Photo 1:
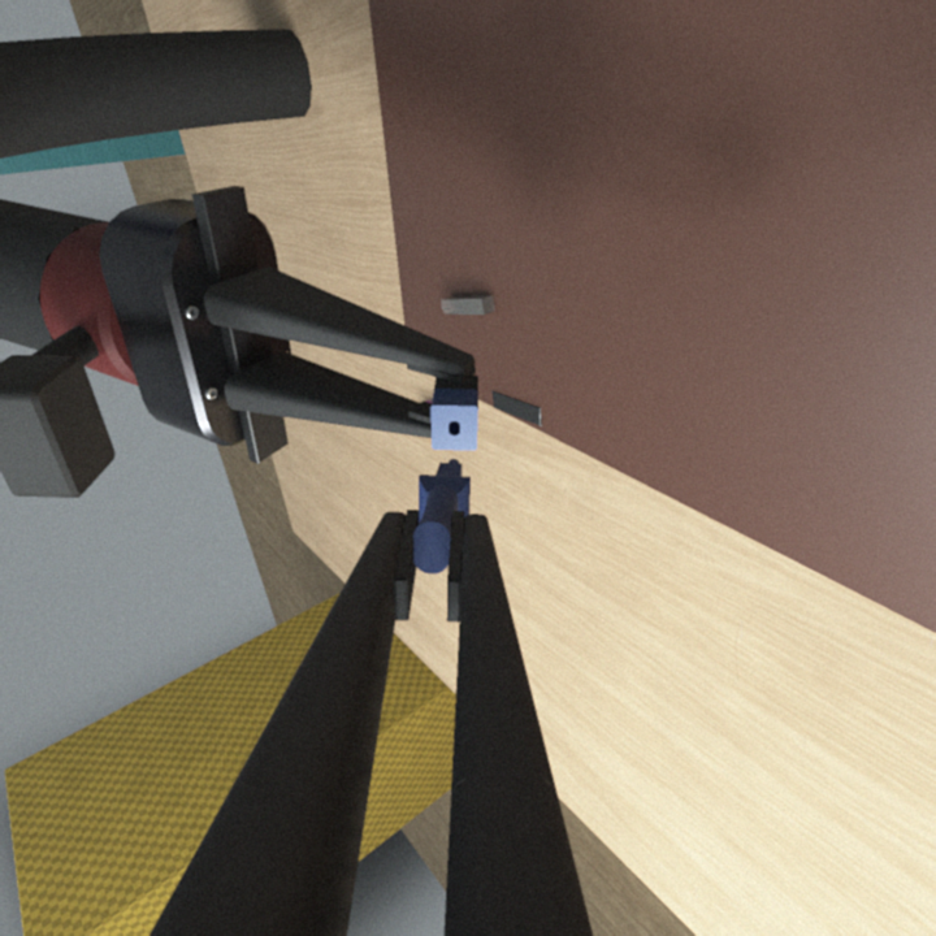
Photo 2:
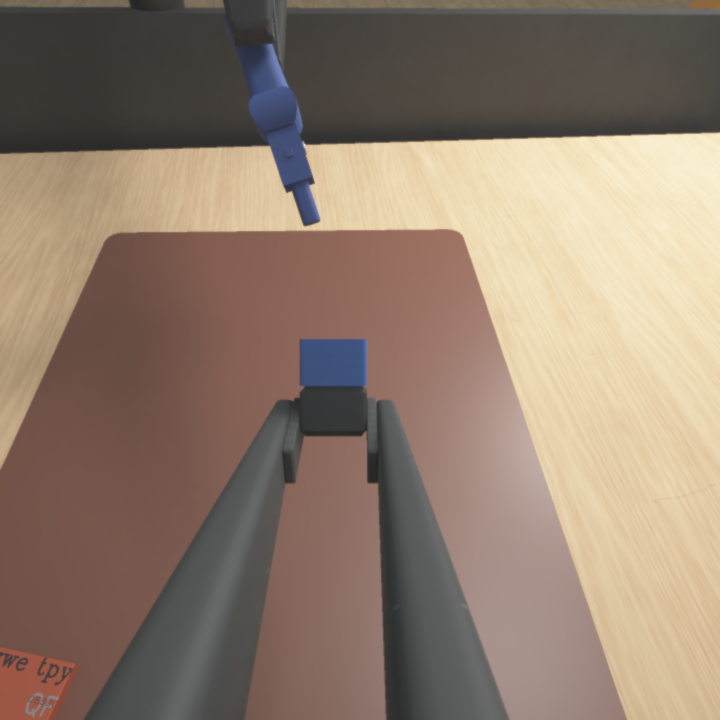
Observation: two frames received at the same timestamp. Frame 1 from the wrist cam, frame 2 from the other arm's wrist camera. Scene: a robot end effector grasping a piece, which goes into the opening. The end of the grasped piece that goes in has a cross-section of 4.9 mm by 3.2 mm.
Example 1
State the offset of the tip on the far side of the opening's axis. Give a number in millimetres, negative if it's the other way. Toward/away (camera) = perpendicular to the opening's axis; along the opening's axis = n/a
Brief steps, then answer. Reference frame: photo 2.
Photo 2: tip at [312, 223], opening at [334, 340]
Photo 1: tip at [453, 466], opening at [454, 428]
Let g be the gap along the axis, d the offset away from photo 2's camera, and s the offset to the right in photo 2
s ≈ -5.9 mm
In photo 2 it looks 30.6 mm out along the axis: 1.0 g - 0.05 d = 30.6
In photo 1 it looks 0.6 mm across the axis (right is positive): 0.99 d + 0.14 s = 0.6
Solving: g = 30.7 mm, d = 1.4 mm
So: 1.4
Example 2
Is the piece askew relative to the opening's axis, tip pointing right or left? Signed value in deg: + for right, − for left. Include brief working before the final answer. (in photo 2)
Tip at [312, 223]
30 mm back along its center line: [275, 112]
If it were straight, that would be at [312, 108]
The difference has a component of 36.5 px left
At about 3.87 px/mm, that's 36.5 / 3.87 = 9.4 mm
Its tail end leans asin(9.4 / 30) = 18° that way, so its tip points right
So: 18
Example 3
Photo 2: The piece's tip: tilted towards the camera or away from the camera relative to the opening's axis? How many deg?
Away, 1°
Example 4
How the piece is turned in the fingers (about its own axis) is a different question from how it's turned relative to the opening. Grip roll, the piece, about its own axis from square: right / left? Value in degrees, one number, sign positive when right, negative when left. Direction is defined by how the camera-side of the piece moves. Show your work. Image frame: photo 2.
Across its tip, its midline runs from [303, 226] to [320, 220]
Square in the fingers, that would run from [303, 226] to [320, 220]
So it's rolled about 0°
So: 0
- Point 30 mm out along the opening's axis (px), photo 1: [450, 482]
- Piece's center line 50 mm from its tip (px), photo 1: [434, 536]
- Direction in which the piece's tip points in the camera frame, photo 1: [0.05, -0.28, 0.96]
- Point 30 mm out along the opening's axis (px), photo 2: [334, 224]
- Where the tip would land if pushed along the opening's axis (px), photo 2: [311, 340]
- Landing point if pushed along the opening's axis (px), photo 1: [457, 412]
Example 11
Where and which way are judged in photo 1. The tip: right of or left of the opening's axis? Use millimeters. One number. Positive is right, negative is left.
0.7
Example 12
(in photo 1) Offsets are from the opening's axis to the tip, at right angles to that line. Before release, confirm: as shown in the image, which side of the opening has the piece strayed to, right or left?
Right
